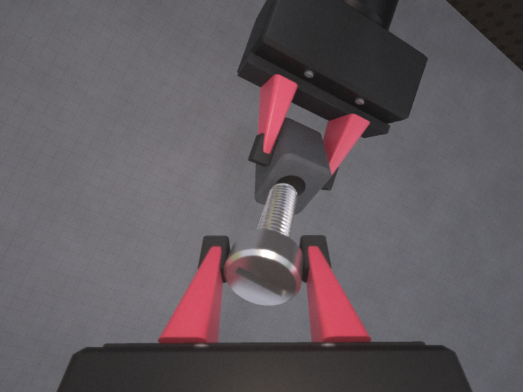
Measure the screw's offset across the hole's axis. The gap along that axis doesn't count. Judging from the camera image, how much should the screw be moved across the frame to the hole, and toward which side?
4.0 mm toward the right
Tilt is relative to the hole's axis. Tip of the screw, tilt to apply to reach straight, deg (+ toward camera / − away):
12°
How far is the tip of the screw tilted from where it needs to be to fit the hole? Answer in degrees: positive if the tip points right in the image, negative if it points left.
+10°
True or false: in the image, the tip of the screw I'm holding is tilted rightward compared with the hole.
True
